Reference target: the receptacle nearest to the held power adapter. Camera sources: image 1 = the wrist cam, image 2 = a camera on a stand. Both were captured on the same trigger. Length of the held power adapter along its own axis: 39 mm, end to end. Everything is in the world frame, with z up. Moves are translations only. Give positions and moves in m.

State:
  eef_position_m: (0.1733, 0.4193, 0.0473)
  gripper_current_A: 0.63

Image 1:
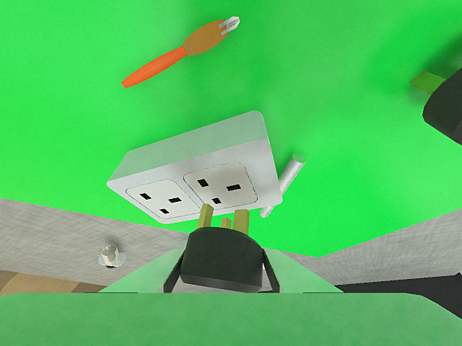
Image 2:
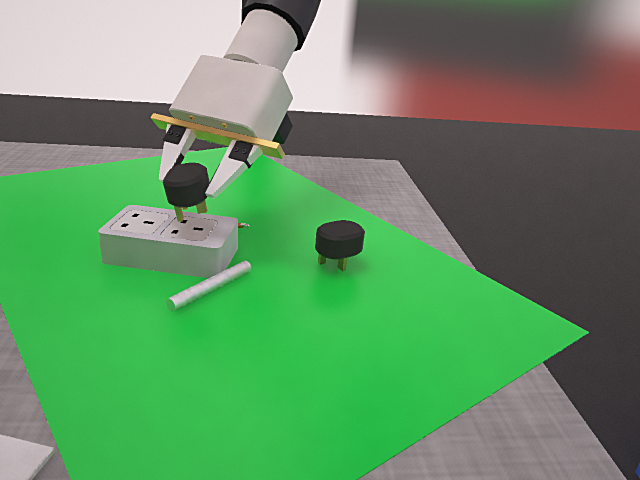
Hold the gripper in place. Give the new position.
(0.1733, 0.4193, 0.0473)

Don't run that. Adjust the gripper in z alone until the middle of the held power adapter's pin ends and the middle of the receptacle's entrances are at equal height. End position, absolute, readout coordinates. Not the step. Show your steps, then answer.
Now at (0.1733, 0.4193, 0.0473)
Move by (0.0000, 0.0000, -0.0161)
x: 0.1733 + 0.0000 = 0.1733
y: 0.4193 + 0.0000 = 0.4193
z: 0.0473 - 0.0161 = 0.0312
So: (0.1733, 0.4193, 0.0312)
